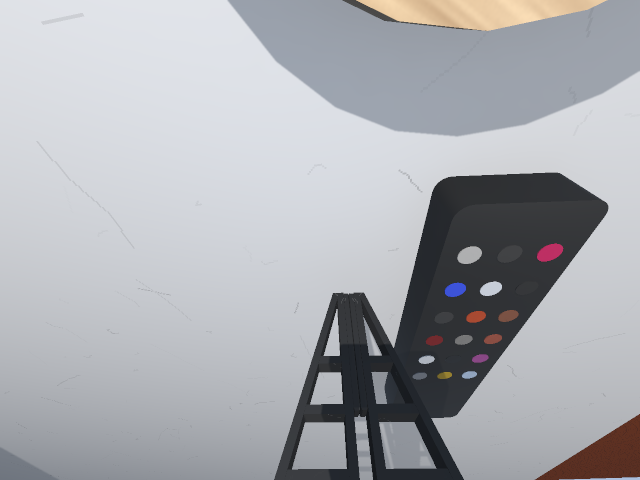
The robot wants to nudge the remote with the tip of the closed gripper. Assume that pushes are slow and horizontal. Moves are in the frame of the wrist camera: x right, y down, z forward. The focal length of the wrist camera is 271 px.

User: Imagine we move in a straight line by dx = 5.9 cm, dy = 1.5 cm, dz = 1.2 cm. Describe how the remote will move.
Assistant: It slides, and turns clockwise by about 20° (seen from above).

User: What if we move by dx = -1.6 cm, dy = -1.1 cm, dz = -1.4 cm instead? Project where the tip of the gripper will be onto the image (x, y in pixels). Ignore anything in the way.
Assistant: (306, 275)

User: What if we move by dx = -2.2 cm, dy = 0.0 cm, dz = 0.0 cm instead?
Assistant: (293, 297)
